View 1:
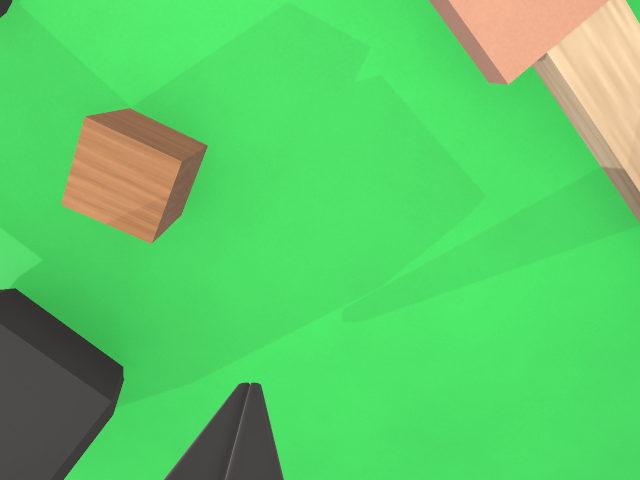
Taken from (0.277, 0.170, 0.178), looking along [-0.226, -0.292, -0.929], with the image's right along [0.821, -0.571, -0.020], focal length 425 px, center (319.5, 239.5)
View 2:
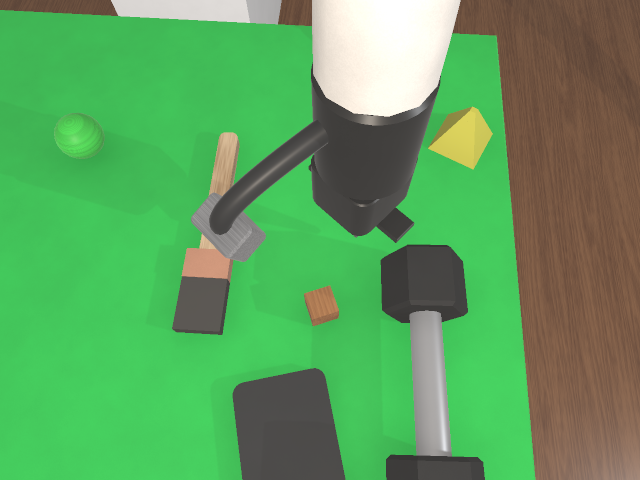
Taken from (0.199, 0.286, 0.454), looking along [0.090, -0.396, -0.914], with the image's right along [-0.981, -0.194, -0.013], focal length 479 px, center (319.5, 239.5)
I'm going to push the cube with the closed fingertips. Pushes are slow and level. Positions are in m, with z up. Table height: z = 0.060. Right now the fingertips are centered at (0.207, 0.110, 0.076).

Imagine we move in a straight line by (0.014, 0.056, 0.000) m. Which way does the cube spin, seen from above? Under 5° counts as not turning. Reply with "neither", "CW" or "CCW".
neither

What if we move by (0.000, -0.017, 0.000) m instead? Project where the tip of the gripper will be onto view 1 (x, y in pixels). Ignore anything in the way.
(283, 423)

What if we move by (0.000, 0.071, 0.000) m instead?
(77, 201)
